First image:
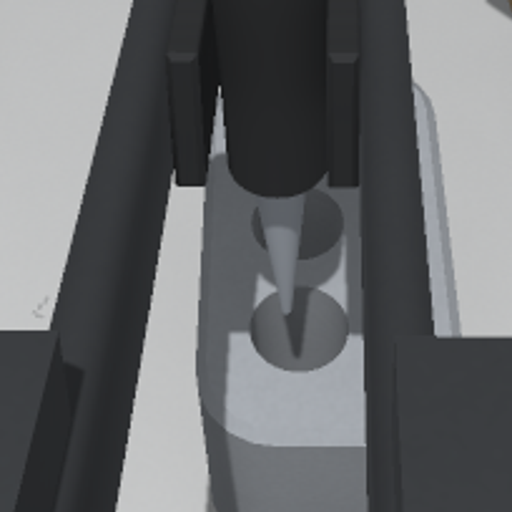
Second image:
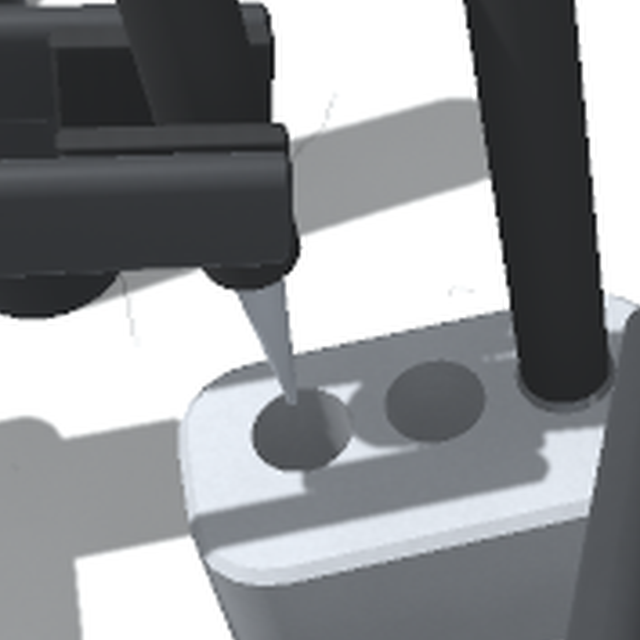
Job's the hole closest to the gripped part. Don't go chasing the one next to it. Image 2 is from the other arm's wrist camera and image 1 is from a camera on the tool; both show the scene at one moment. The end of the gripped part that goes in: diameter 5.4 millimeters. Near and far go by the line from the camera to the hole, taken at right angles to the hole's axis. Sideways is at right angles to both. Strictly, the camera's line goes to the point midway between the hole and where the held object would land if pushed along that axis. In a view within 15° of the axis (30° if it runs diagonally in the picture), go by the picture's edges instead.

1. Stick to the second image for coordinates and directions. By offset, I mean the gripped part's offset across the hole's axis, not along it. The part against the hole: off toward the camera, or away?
away
